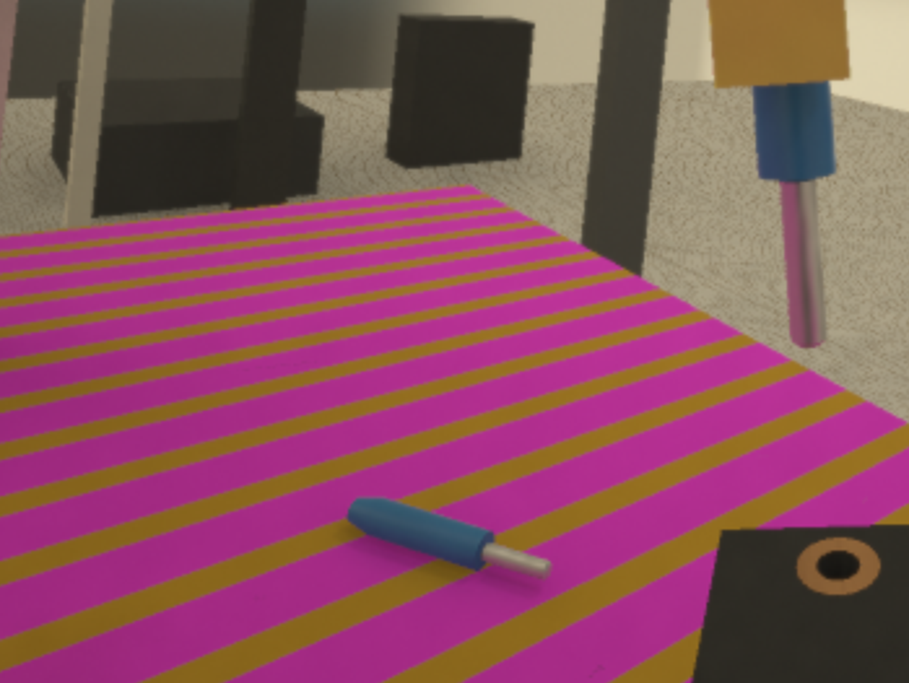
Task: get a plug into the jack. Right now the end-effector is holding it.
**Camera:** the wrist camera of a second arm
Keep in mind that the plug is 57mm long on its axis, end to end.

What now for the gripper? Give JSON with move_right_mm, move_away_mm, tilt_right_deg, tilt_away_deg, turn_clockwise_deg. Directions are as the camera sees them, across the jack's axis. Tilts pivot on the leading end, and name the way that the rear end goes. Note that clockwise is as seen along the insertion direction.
{"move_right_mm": 1.5, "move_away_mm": 0.0, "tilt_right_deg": 0, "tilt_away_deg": -4, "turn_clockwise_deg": 0}
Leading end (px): (809, 343)
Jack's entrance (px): (838, 565)
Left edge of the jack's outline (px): (816, 566)
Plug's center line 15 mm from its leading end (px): (799, 201)
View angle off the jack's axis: 55 degrees
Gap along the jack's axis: 24.1 mm
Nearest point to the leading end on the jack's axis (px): (823, 342)
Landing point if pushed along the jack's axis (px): (824, 566)
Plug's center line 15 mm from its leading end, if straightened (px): (800, 203)
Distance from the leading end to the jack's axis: 1.5 mm
